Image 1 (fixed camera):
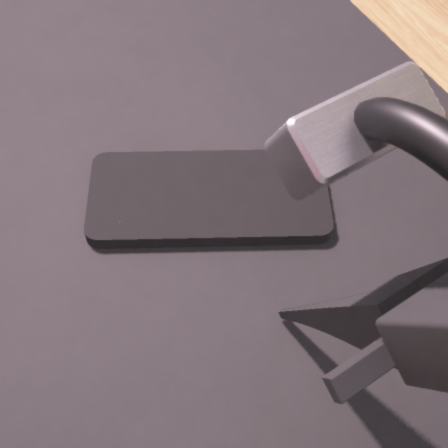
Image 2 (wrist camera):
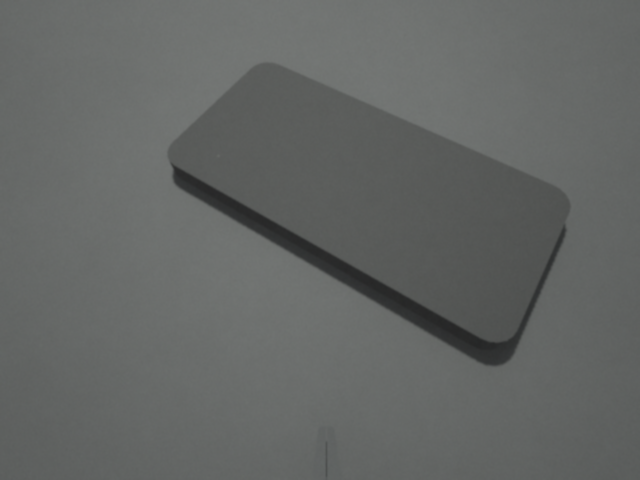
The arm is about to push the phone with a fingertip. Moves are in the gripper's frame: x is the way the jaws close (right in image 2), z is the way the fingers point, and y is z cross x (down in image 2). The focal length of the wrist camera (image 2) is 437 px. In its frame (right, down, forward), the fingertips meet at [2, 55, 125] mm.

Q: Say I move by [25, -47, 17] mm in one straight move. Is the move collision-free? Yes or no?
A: Yes
